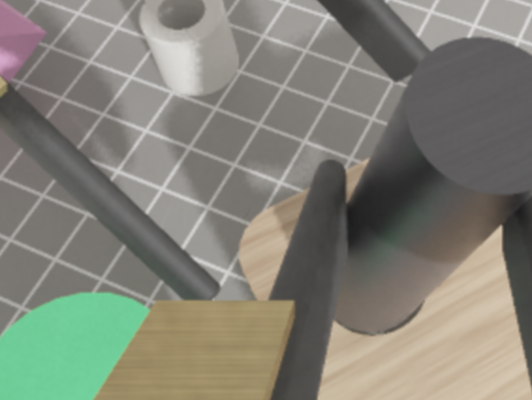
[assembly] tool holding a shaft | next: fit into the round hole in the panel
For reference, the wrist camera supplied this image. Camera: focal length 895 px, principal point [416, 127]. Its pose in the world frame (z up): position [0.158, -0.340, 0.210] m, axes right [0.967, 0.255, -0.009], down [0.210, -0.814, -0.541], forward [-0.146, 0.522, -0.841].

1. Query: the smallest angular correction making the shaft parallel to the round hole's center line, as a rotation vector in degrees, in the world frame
[-4, -16, 0]
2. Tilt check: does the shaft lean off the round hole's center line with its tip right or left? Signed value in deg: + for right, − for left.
-13
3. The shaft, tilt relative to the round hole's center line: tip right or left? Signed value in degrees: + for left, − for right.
13
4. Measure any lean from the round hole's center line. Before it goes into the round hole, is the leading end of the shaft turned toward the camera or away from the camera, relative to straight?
away
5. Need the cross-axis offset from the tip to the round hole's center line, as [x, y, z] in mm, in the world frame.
[0.6, 0.7, 0.0]
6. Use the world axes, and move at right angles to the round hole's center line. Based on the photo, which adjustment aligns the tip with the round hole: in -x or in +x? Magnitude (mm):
+x, 0.6 mm
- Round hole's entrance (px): [374, 283]
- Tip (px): [369, 278]
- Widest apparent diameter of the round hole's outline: 108 px
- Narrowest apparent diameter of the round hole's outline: 100 px
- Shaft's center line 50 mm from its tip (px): [428, 198]
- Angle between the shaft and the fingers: 42 degrees
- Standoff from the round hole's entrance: 4.3 mm
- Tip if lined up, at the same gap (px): [373, 275]
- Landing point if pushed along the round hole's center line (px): [370, 286]
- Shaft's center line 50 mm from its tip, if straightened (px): [353, 158]
